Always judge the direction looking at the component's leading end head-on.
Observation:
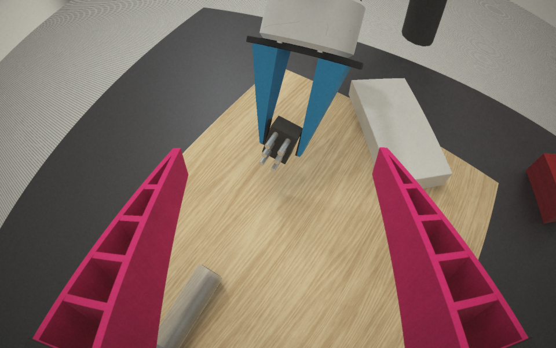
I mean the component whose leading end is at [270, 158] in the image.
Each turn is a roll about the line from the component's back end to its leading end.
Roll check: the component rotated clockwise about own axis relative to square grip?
Yes
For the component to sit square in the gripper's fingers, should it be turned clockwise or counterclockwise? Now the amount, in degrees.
14 deg counterclockwise
